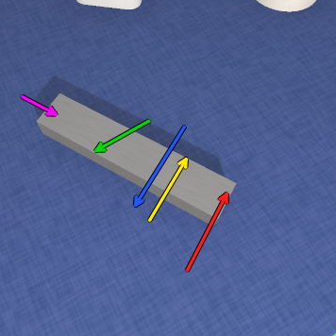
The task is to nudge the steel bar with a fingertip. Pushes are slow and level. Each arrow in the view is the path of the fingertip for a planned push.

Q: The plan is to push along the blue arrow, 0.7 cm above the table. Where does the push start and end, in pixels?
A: From [184, 126] to [135, 205]

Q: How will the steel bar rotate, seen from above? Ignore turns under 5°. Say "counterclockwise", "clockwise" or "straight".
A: clockwise
